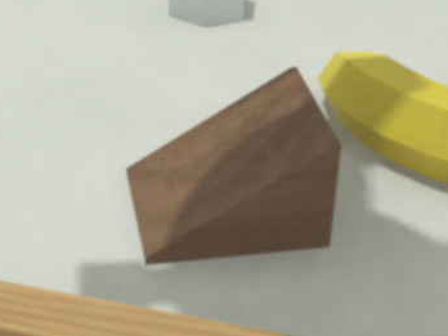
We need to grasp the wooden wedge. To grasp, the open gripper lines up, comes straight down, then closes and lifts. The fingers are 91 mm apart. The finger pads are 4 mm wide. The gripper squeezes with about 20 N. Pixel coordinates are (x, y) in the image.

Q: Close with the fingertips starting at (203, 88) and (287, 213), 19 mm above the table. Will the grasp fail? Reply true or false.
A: false
